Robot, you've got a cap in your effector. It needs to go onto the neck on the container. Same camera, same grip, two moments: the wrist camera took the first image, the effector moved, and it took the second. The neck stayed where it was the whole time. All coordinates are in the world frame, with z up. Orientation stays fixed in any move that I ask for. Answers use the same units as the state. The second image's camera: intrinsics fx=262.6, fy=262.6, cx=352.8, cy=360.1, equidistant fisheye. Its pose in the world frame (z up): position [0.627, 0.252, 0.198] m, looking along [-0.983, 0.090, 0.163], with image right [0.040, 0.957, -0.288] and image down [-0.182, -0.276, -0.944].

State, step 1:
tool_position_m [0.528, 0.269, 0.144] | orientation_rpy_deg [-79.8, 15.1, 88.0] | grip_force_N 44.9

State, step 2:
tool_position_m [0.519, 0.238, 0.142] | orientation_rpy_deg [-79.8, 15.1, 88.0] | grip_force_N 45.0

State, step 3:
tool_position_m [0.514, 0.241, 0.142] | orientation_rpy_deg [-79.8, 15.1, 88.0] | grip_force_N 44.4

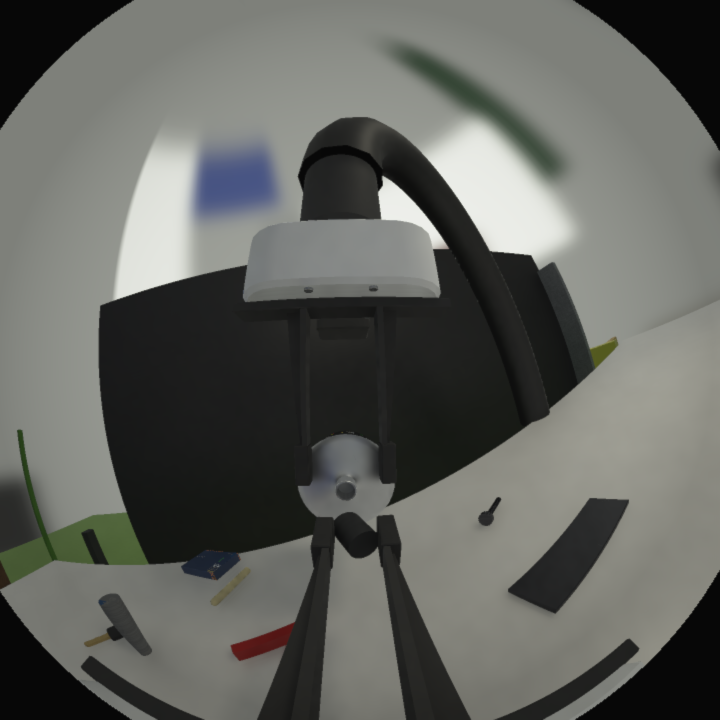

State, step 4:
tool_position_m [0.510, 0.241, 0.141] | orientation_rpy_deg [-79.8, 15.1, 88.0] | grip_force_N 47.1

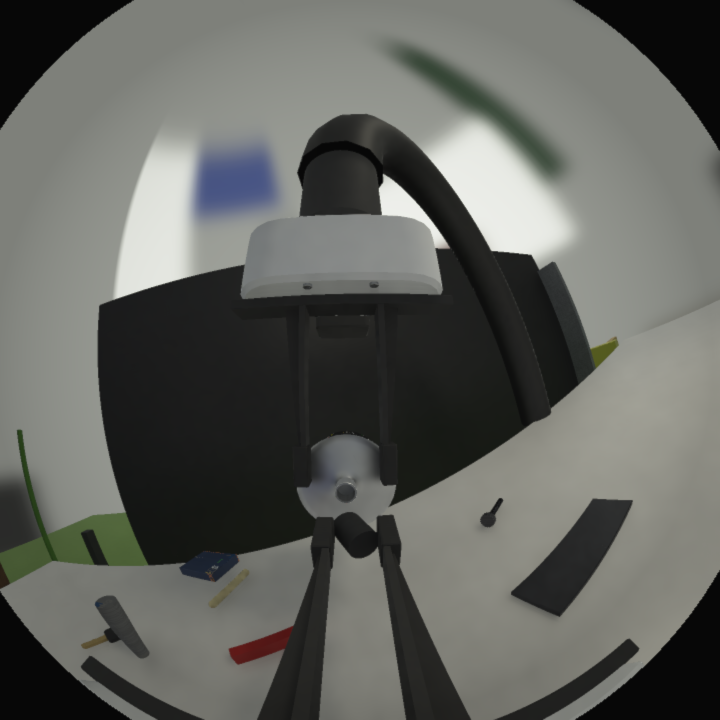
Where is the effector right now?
[0.510, 0.241, 0.141]
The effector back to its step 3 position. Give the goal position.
[0.514, 0.241, 0.142]
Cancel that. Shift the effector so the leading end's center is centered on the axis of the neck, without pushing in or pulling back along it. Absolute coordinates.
[0.509, 0.246, 0.156]
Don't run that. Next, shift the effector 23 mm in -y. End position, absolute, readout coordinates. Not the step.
[0.510, 0.218, 0.141]
